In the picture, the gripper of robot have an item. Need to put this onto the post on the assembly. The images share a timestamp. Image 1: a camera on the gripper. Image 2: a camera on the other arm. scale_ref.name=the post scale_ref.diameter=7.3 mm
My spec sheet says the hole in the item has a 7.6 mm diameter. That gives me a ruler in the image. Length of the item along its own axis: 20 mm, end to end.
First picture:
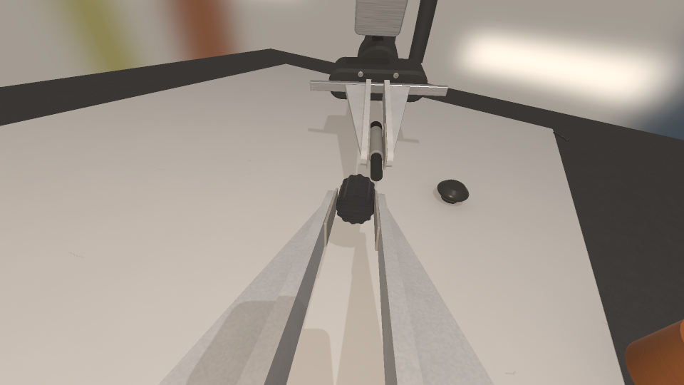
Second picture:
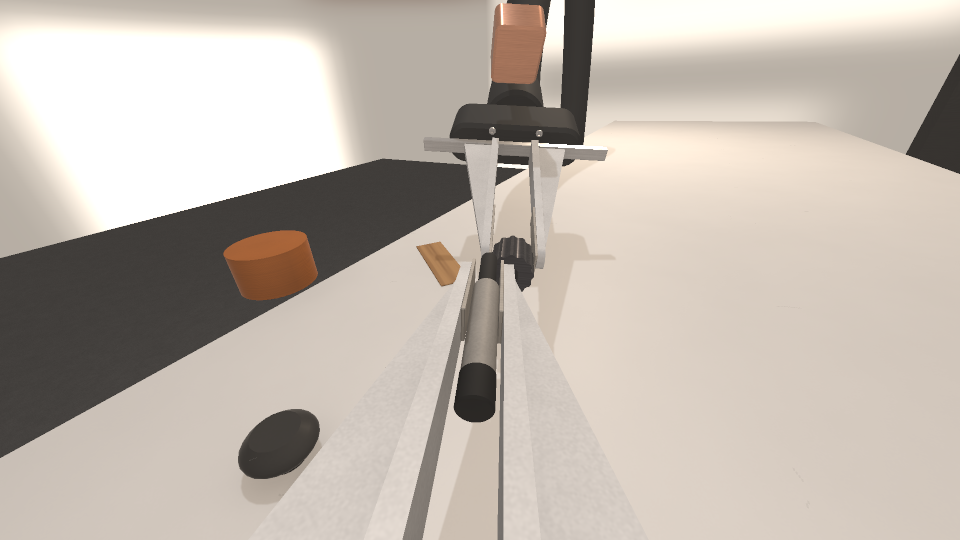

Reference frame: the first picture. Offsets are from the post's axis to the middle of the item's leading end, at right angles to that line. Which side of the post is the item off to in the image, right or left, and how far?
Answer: Left, 11 mm
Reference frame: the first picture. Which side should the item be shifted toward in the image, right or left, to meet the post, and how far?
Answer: Right, 11 mm
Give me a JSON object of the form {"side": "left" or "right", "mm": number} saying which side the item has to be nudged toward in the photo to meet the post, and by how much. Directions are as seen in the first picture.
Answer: {"side": "right", "mm": 11}
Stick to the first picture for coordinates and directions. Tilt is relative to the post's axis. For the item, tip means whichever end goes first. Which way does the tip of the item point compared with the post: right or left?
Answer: Right
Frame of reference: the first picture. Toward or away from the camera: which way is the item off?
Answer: Away from the camera
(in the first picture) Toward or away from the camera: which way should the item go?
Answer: Toward the camera
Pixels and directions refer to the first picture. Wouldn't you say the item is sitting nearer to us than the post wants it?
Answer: No
